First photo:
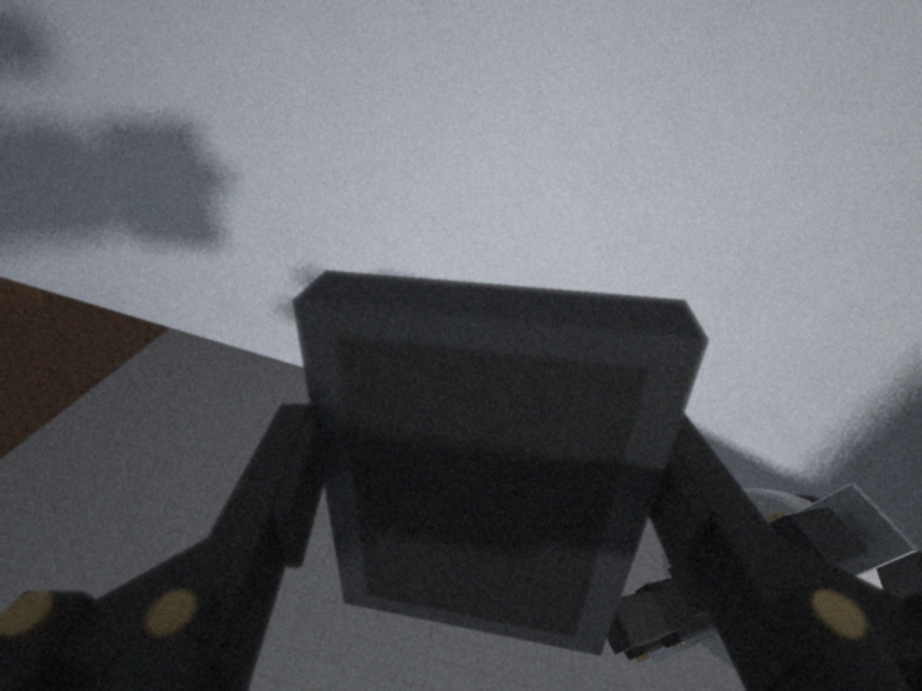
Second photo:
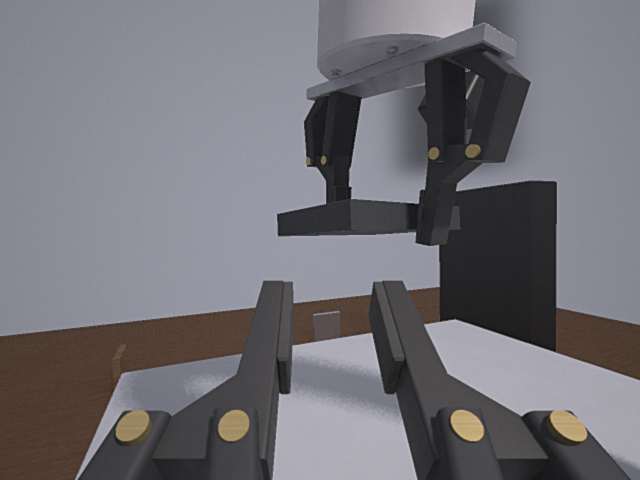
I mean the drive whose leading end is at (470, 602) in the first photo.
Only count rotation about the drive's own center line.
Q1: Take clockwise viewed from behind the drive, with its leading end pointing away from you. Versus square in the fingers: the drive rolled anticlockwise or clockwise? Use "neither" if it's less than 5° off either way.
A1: clockwise

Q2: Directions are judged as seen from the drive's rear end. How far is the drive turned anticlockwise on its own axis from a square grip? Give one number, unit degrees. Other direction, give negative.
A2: -11.2

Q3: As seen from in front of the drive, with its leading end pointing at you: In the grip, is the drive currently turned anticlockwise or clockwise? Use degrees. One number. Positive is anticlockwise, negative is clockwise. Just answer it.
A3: 11.2
